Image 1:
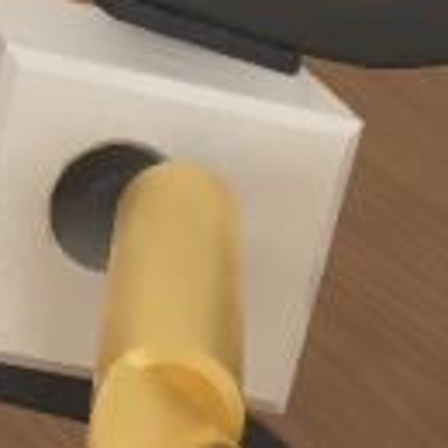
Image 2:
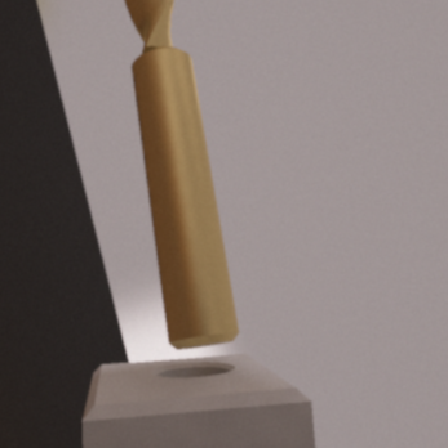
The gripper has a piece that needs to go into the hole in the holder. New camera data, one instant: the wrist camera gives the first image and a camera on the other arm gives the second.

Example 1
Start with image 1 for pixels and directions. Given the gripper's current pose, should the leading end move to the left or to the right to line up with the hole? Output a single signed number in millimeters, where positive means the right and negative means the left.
-3.9
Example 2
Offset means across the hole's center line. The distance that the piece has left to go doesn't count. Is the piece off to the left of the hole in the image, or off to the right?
It's off to the right.
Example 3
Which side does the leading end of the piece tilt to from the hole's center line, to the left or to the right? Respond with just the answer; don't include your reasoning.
right
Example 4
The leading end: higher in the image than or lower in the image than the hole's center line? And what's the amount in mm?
0.2 mm higher
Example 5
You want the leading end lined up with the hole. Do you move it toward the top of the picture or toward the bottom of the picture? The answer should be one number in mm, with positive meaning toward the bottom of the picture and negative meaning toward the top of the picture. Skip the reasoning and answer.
0.2
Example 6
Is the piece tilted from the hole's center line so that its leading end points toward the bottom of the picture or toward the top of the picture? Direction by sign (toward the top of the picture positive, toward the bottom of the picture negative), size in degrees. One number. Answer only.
1.0
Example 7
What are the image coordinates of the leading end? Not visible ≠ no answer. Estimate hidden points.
(177, 217)
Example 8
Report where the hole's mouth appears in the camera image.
(116, 211)
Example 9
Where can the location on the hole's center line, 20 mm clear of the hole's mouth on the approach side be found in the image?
(165, 289)
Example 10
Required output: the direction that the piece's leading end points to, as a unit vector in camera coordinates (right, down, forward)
[-0.03, -0.31, 0.95]
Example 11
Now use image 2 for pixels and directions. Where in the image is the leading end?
(205, 345)
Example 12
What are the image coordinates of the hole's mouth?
(193, 369)
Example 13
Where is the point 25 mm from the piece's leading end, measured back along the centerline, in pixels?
(176, 162)
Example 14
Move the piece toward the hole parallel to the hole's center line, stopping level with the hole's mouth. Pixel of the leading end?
(206, 373)
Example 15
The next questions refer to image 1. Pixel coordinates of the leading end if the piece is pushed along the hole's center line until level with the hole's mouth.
(169, 205)
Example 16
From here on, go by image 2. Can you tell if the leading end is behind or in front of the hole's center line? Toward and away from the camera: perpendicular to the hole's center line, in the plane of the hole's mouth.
in front
